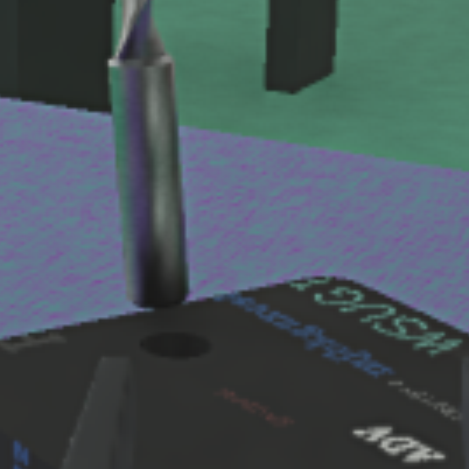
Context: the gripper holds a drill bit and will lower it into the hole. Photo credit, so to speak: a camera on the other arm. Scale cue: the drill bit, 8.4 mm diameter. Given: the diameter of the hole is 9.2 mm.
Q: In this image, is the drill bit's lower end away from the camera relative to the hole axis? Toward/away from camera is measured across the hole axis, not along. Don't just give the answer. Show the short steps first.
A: Leading end at (158, 301), hole at (176, 345)
Gap along the axis ≈ 1.5 mm
Pushed straight in, it lands at (158, 311)
Its miss has a component of 32.9 px away from the camera
Scale that way ≈ 2.71 px/mm
Offset = 32.9 / 2.71 = 12.1 mm
So: Yes

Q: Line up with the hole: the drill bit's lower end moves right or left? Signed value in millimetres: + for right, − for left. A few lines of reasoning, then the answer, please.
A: Leading end at (158, 301), hole at (176, 345)
Gap along the axis ≈ 1.5 mm
Pushed straight in, it lands at (158, 311)
Its miss has a component of 18.9 px left
Scale that way ≈ 7.73 px/mm
Offset = 18.9 / 7.73 = 2.4 mm
So: 2.4

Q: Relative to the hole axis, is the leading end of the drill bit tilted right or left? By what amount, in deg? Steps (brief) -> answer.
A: Leading end at (158, 301)
30 mm back along its center line: (142, 76)
If it were straight, that would be at (165, 79)
The difference has a component of 23.9 px left
At about 7.87 px/mm, that's 23.9 / 7.87 = 3.0 mm
Its tail end leans asin(3.0 / 30) = 6° that way, so its leading end points right
So: Right, 6 deg

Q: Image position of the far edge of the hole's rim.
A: (176, 332)

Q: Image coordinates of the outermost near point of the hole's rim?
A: (176, 358)

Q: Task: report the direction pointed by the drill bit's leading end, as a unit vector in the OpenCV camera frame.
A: [0.05, 0.95, 0.30]
